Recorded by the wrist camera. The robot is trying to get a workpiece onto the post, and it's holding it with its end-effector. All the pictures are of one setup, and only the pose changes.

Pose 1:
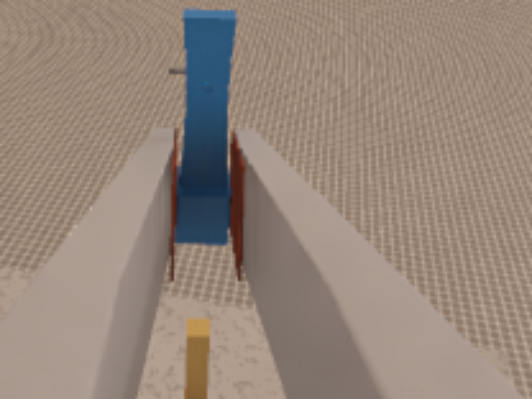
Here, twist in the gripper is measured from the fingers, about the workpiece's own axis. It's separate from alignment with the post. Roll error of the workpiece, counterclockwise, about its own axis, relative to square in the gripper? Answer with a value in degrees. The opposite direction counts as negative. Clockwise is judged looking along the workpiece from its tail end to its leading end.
0
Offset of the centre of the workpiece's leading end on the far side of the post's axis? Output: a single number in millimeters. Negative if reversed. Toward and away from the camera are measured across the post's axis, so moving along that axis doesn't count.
0
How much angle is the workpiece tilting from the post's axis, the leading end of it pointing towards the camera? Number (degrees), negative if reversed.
0
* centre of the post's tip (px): (198, 326)

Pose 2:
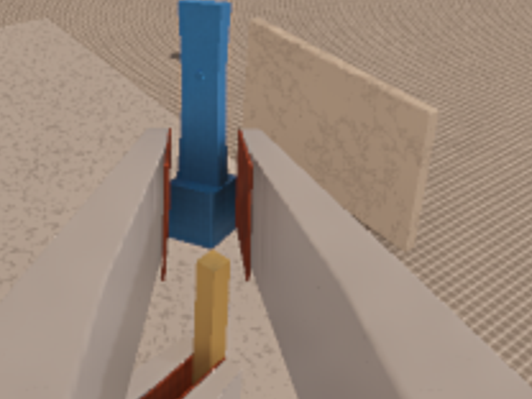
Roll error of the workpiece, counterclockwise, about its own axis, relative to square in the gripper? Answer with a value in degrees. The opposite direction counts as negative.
-30
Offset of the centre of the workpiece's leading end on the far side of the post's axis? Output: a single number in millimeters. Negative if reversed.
0
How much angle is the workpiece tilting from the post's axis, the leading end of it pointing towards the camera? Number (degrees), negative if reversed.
12
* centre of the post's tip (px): (213, 260)

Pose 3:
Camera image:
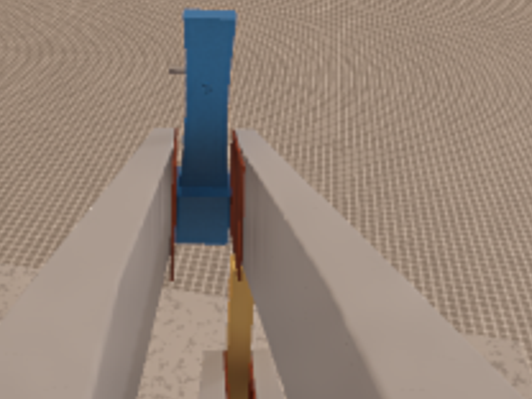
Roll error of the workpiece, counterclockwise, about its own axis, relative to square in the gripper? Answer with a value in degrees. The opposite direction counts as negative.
0
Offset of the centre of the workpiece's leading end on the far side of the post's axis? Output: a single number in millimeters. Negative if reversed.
-2
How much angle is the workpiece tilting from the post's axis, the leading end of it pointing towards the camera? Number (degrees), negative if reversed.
-2
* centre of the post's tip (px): (243, 261)
